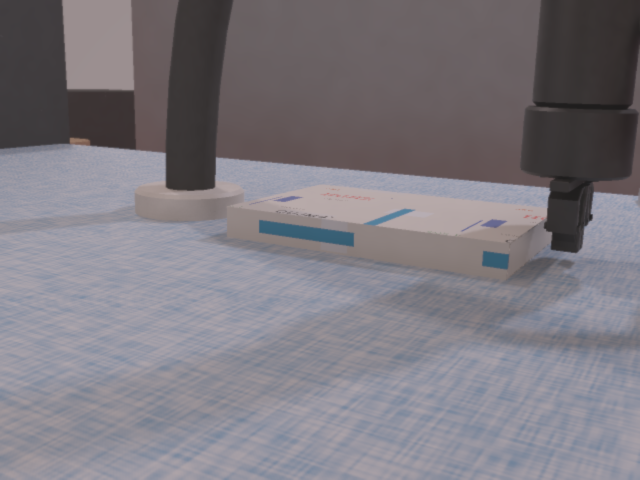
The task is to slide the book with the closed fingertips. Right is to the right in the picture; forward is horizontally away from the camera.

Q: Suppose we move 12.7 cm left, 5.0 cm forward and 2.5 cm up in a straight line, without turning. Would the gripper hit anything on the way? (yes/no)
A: yes
